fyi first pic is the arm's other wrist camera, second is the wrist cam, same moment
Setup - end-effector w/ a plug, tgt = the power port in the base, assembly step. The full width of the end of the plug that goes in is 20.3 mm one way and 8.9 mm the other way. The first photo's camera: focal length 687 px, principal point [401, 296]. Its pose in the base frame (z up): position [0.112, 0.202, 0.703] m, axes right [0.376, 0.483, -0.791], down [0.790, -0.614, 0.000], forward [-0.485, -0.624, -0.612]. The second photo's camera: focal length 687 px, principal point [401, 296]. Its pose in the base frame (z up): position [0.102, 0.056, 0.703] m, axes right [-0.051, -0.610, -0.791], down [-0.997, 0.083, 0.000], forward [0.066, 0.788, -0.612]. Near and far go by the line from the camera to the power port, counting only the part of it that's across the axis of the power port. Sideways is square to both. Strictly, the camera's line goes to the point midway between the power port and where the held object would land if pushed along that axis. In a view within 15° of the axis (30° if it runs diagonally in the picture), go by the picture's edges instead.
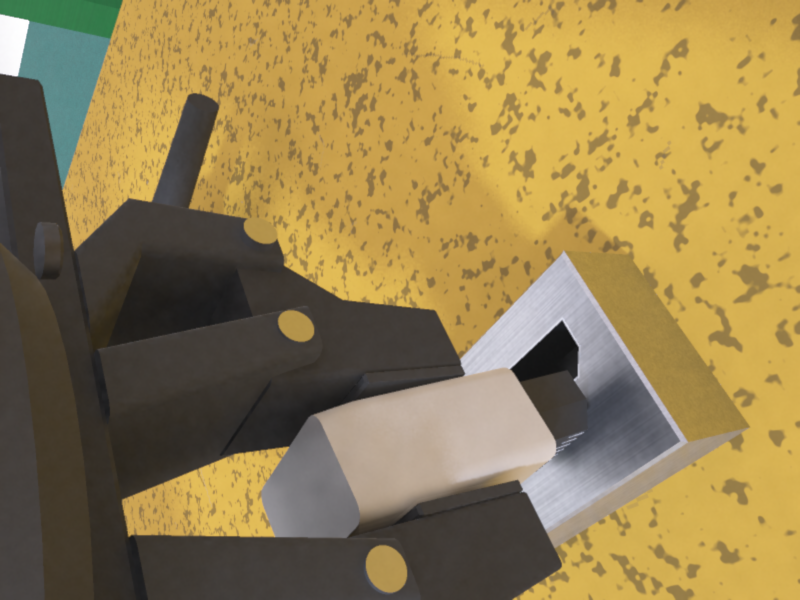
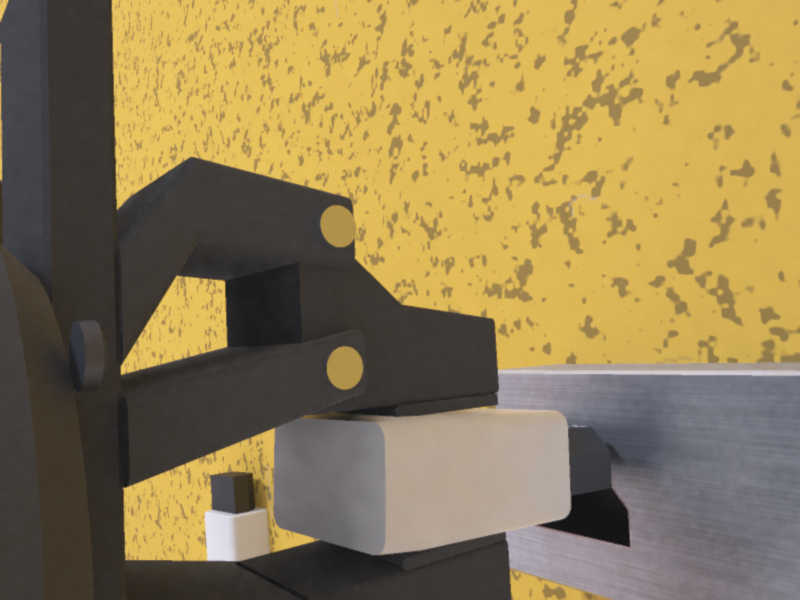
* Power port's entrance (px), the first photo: [537, 376]
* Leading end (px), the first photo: [547, 426]
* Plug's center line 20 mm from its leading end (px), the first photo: [456, 456]
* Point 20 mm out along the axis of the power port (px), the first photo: [451, 385]
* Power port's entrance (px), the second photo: [574, 506]
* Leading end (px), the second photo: [555, 452]
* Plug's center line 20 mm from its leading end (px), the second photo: [470, 462]
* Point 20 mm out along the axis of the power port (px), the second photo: [487, 531]
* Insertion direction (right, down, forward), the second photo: [0.79, 0.00, 0.61]
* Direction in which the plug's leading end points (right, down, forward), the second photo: [0.75, 0.08, 0.65]
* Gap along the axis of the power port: 4 mm
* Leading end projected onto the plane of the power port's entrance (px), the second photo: [571, 449]
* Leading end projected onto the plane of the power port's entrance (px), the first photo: [563, 424]
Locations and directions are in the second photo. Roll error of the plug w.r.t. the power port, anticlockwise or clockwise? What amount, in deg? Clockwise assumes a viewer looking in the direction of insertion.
Anticlockwise, 1°
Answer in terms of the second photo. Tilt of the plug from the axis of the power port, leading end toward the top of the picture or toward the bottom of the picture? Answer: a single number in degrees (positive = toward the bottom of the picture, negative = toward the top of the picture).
3
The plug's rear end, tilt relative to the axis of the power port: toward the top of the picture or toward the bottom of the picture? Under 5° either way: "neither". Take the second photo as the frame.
neither
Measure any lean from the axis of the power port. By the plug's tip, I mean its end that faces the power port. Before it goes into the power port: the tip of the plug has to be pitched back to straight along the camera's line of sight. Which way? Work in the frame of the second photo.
Toward the lens
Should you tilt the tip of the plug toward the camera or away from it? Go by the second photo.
toward
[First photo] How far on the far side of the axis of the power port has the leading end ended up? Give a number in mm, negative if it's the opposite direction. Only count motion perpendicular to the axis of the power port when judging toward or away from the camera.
-4
